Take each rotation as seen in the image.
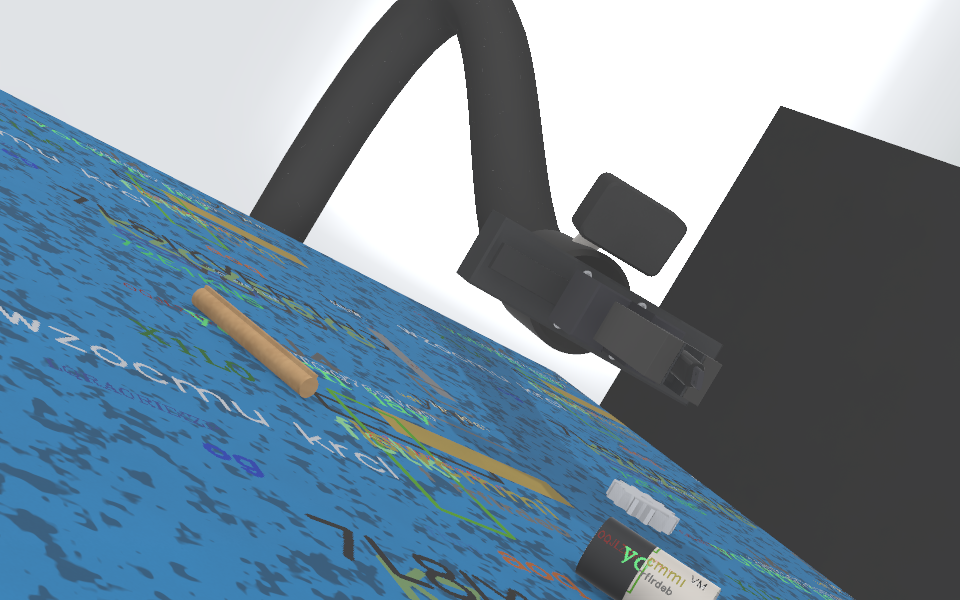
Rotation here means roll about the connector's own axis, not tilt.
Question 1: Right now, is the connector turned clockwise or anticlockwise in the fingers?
Anticlockwise
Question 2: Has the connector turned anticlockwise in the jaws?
Yes
